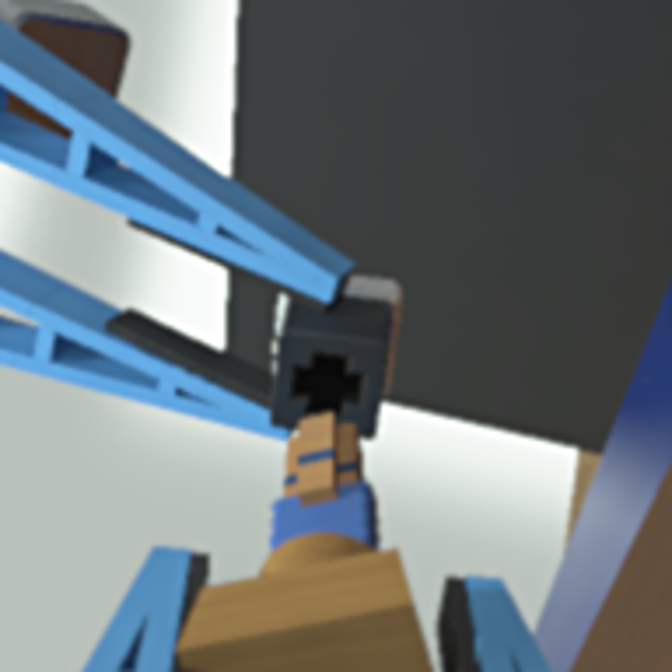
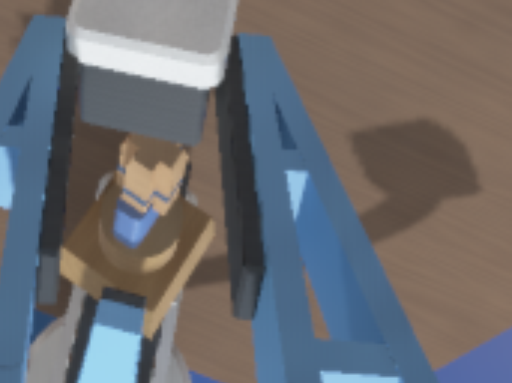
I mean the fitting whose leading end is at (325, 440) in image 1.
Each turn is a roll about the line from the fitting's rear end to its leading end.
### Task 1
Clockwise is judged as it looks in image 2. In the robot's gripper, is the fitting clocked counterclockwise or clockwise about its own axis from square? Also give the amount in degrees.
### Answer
clockwise, 21°
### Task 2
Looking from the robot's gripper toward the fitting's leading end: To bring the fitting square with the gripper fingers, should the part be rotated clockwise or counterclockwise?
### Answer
clockwise
